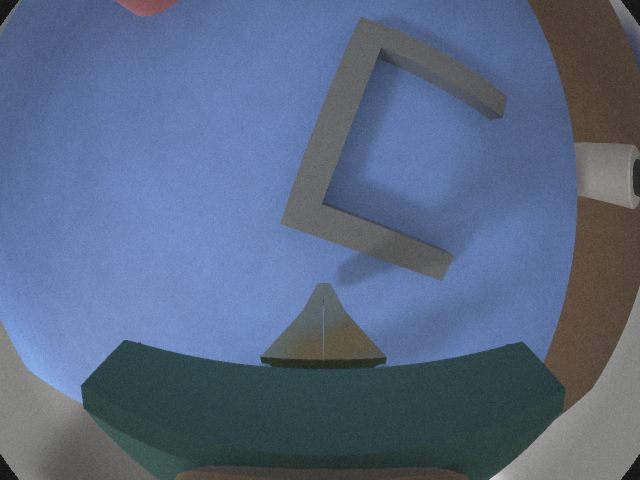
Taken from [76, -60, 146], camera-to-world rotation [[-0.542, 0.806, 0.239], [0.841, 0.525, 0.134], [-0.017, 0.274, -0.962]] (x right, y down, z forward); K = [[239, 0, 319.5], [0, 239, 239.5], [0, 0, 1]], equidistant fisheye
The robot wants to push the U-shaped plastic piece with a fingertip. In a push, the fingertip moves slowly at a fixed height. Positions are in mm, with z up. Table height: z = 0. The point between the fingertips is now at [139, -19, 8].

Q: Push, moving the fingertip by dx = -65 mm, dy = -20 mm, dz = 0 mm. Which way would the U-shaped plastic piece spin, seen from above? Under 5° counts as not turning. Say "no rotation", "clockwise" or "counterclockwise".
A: no rotation
